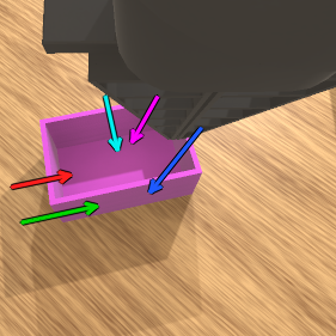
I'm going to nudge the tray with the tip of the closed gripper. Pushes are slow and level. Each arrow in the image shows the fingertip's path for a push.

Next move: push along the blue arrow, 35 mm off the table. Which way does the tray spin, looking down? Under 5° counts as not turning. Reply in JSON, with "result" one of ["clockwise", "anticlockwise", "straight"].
{"result": "clockwise"}
